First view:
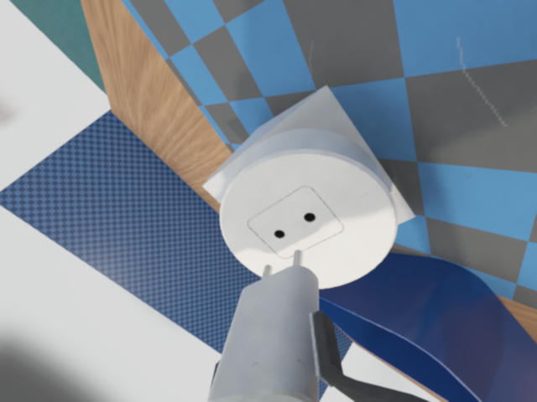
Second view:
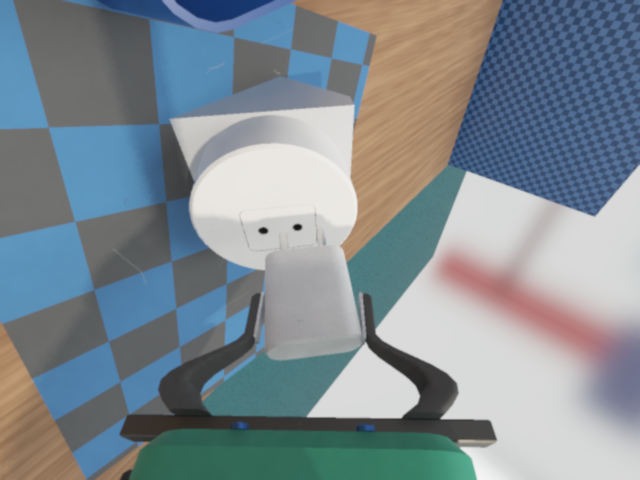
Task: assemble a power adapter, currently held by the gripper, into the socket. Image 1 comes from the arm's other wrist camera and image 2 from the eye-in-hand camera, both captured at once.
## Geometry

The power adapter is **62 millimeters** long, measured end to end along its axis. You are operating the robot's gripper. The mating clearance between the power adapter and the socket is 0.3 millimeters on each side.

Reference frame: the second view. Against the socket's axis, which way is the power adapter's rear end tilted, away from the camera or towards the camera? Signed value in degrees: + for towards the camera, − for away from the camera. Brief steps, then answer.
If it were straight, the power adapter would be seen about 45° from end-on
It's seen about 47° from end-on
Its rear end leans 47 - 45 = 2° away from the camera, so its tip points towards the camera
So: -2
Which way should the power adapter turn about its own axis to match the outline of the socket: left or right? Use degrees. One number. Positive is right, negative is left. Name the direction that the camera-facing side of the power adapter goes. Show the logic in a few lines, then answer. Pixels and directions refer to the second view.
Across its tip, its midline runs from (279, 234) to (323, 229)
Matched to the socket, that would run from (279, 234) to (323, 229)
So it's rolled about 0°
So: 0
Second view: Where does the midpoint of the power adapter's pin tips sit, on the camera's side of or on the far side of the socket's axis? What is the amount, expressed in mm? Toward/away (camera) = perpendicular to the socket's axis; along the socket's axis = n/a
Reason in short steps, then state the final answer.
The second view: tip at (301, 231), socket at (280, 229)
The first view: tip at (283, 259), socket at (294, 226)
Let g be the gap along the axis, d the offset away from the second view's camera, and s the offset to the right in the second view
s ≈ 11.2 mm
In the second view it looks 1.8 mm out along the axis: 0.69 g + 0.72 d - 0.03 s = 1.8
In the first view it looks 17.2 mm out along the axis: 0.62 g - 0.6 d + 0.5 s = 17.2
Solving: g = 11.2 mm, d = -7.8 mm
So: Camera's side, 7.8 mm
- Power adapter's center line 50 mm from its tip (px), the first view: (264, 368)
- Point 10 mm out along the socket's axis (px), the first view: (292, 239)
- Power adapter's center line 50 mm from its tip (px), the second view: (311, 320)
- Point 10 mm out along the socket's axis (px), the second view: (281, 242)
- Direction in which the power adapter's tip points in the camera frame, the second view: [-0.12, -0.74, 0.66]
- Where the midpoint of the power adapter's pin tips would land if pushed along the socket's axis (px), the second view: (300, 217)
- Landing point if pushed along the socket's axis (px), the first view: (285, 244)
